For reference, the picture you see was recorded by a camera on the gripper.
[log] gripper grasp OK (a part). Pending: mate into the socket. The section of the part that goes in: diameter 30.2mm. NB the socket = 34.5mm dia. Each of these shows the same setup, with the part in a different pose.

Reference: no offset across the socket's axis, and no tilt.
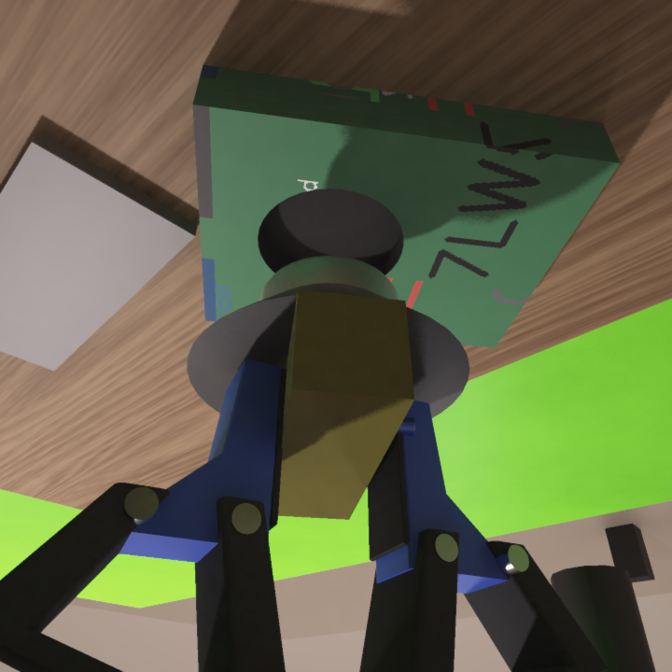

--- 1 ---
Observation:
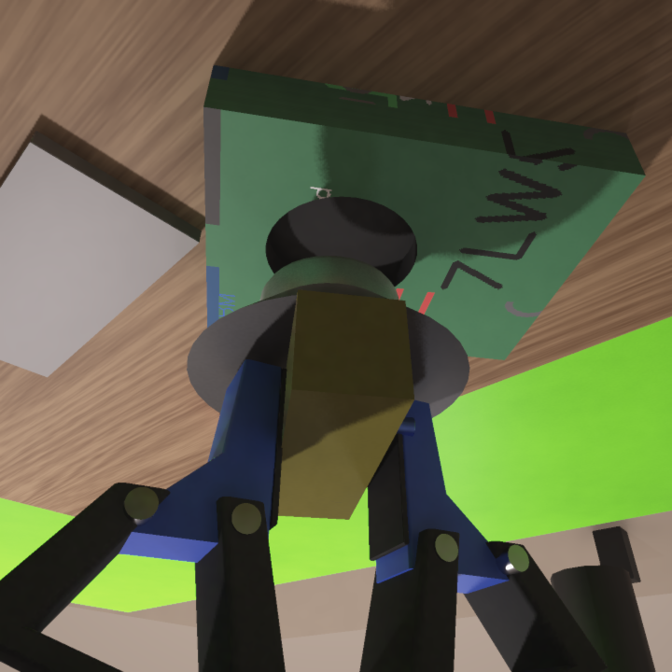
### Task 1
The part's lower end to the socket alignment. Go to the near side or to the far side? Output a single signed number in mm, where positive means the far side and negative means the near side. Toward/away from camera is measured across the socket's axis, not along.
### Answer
-2.5
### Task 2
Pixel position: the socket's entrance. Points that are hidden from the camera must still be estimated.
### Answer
[341, 255]
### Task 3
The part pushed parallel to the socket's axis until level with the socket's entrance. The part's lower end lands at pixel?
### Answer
[330, 262]
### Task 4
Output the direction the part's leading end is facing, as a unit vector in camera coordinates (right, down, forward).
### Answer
[0.01, -0.82, 0.58]

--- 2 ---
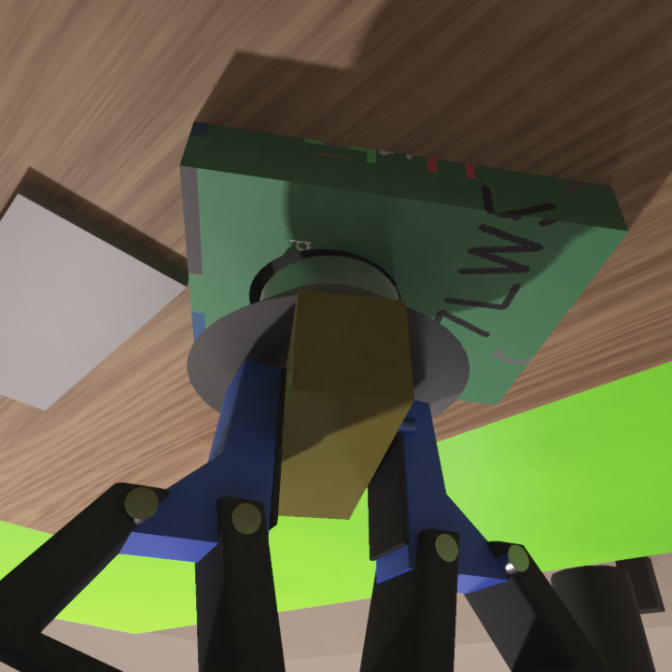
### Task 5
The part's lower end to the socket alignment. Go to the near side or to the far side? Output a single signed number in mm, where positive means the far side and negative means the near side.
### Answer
3.7
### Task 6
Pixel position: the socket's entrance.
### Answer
[324, 303]
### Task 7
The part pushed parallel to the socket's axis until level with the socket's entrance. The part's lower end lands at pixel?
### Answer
[330, 293]
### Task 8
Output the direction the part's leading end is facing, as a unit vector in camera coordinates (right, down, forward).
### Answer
[0.01, -0.82, 0.58]

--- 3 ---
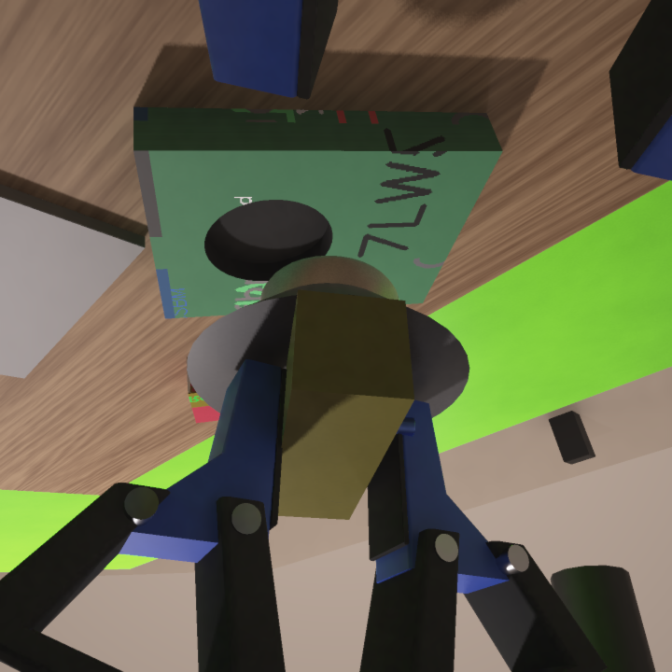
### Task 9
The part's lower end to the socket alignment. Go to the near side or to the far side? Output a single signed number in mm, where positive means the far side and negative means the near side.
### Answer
16.2
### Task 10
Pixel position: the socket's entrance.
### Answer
[269, 244]
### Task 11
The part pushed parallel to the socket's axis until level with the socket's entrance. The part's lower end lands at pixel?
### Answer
[309, 195]
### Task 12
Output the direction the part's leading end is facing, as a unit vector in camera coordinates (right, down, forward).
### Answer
[0.01, -0.82, 0.58]

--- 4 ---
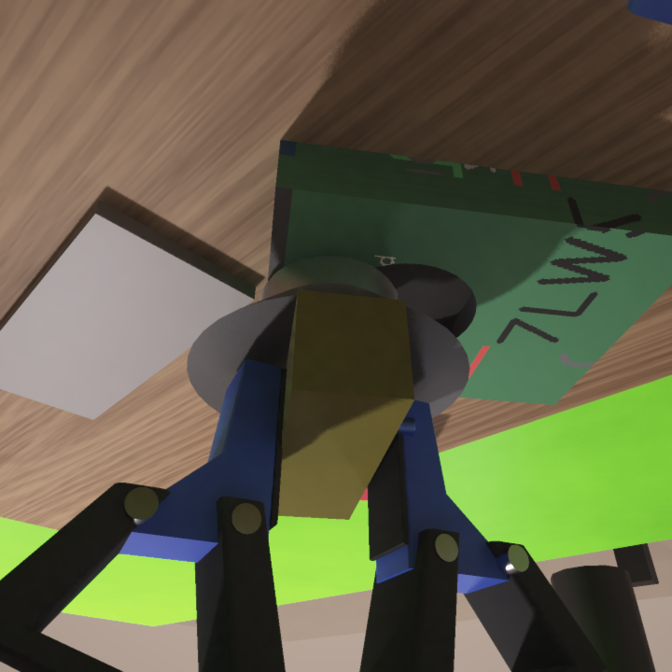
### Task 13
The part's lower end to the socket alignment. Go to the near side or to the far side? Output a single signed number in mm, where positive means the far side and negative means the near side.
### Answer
6.5
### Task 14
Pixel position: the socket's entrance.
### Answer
[399, 314]
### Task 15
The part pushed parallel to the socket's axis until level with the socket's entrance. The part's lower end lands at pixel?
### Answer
[329, 298]
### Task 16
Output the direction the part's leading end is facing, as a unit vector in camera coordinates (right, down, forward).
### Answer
[0.01, -0.82, 0.58]

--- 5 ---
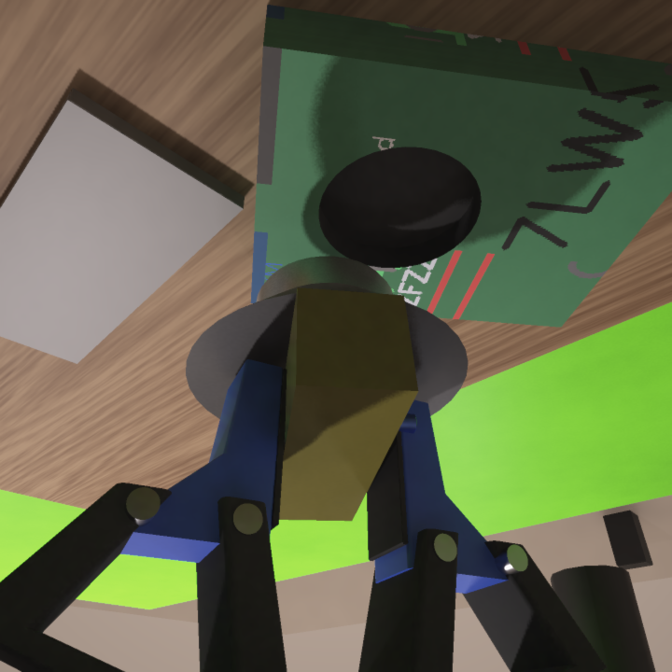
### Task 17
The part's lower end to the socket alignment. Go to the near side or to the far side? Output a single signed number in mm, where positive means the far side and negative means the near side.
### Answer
-12.7
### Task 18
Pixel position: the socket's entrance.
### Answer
[399, 214]
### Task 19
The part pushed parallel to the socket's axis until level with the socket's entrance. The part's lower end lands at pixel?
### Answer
[325, 259]
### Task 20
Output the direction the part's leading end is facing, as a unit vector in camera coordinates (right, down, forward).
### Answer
[-0.03, -0.80, 0.59]

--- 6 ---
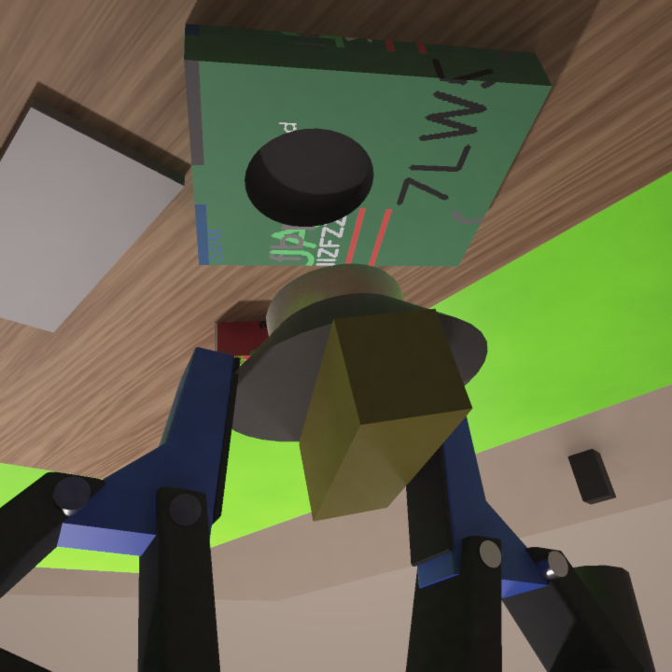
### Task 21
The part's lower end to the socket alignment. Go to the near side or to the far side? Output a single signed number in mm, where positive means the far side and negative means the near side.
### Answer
4.8
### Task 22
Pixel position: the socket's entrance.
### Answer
[309, 182]
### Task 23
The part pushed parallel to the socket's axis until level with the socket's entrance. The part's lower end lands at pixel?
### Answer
[314, 167]
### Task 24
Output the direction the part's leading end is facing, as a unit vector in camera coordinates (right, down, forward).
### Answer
[-0.21, -0.85, 0.48]

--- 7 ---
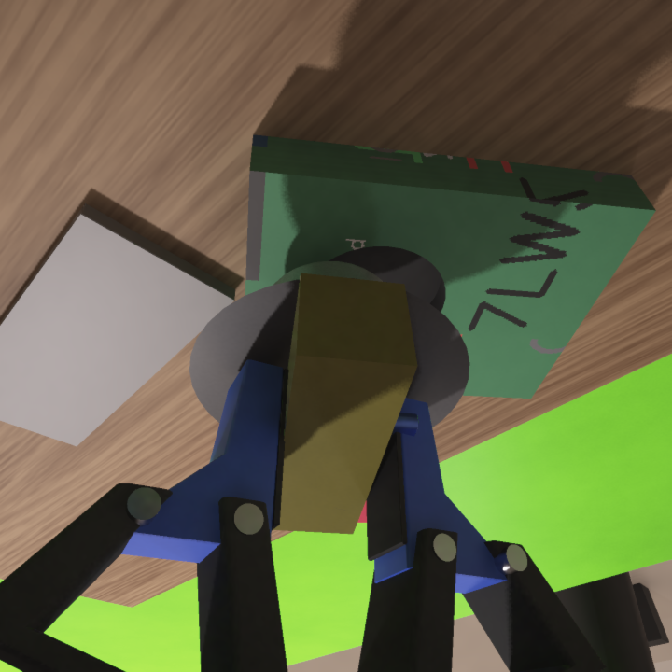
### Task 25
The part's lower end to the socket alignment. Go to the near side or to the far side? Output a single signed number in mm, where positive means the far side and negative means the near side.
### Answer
5.4
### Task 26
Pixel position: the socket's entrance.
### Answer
[373, 302]
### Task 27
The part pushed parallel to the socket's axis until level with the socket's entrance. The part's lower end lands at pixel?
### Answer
[328, 290]
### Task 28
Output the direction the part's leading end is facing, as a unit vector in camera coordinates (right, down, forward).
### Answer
[-0.01, -0.72, 0.69]
